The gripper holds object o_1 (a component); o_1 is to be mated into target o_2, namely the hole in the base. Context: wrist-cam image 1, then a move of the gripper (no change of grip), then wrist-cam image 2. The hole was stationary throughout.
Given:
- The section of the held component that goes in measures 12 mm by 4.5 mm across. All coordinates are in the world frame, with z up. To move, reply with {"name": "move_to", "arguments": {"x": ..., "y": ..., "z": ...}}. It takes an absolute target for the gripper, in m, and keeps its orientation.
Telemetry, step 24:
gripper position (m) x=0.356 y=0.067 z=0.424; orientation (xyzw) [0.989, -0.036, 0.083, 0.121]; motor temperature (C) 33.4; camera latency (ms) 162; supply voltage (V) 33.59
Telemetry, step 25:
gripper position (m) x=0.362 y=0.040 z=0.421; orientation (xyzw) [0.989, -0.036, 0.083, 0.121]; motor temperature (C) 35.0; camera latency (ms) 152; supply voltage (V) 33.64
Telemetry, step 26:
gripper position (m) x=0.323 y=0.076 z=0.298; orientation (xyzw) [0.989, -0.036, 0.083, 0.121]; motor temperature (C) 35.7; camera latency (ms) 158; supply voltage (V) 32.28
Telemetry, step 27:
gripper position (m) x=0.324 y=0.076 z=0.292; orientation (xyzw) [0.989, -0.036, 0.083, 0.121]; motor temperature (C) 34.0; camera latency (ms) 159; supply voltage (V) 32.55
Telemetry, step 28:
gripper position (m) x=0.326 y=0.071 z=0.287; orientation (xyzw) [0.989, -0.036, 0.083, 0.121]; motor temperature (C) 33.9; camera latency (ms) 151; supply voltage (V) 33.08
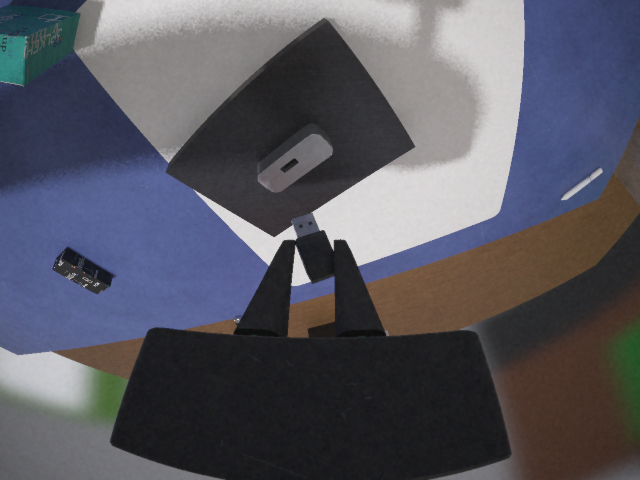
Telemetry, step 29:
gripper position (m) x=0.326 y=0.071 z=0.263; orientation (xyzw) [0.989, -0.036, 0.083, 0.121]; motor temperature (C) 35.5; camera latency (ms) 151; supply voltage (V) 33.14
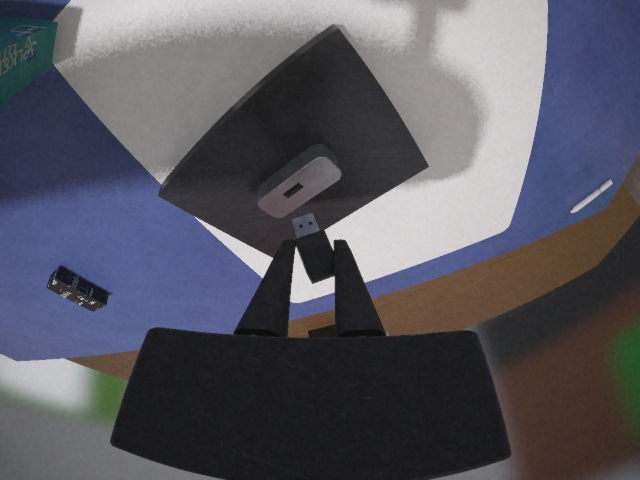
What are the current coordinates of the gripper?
x=0.326 y=0.071 z=0.263
